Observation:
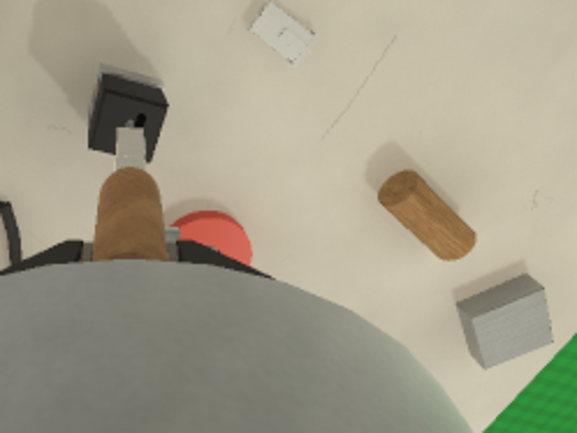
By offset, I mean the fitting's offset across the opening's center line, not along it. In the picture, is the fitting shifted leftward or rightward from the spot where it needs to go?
It's shifted leftward.
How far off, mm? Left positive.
3.7 mm
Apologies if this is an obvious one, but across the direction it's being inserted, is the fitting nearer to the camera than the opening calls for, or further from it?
nearer
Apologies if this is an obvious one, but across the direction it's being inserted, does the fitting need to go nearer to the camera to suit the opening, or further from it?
further
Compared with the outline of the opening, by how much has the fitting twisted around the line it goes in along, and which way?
Anticlockwise, 13°.
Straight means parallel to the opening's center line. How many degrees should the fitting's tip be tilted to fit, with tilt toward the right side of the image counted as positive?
-3°
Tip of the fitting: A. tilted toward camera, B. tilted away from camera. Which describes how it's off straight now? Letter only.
B
